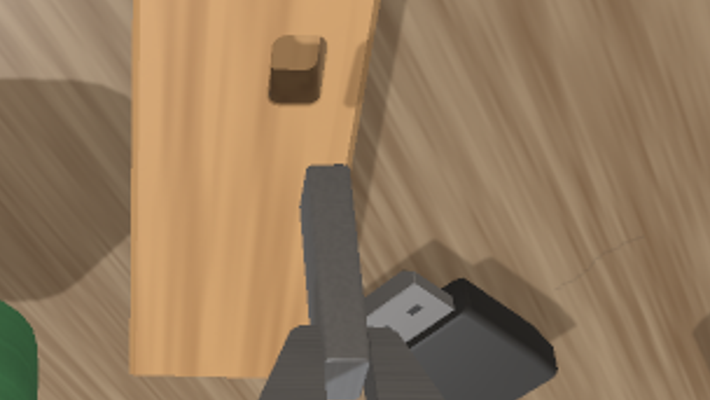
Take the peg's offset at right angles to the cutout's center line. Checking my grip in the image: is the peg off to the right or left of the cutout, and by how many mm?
Right, 2 mm
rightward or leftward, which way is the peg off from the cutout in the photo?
rightward
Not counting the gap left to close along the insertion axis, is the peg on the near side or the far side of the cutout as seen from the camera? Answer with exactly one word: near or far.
far
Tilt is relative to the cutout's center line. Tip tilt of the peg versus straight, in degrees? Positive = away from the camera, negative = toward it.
-9.3°
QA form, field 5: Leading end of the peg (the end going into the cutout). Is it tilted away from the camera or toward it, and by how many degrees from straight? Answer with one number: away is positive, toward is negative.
-9.3°
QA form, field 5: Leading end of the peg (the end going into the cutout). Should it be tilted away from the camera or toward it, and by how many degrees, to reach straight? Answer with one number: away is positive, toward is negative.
9.3°
